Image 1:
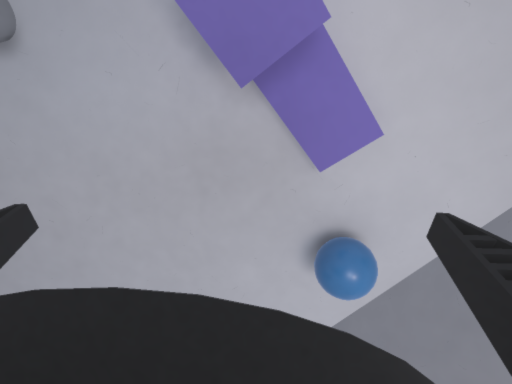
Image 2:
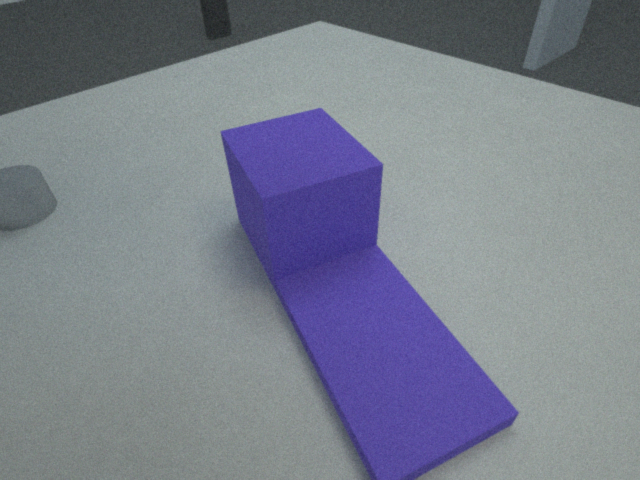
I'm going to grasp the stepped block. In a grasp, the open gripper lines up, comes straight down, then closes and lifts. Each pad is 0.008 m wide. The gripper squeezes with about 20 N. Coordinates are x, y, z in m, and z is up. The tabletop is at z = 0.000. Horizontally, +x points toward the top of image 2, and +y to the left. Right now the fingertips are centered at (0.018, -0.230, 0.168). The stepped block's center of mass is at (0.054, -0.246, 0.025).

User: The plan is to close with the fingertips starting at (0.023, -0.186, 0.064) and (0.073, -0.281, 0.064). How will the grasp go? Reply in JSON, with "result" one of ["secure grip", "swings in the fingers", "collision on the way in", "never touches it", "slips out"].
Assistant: {"result": "never touches it"}
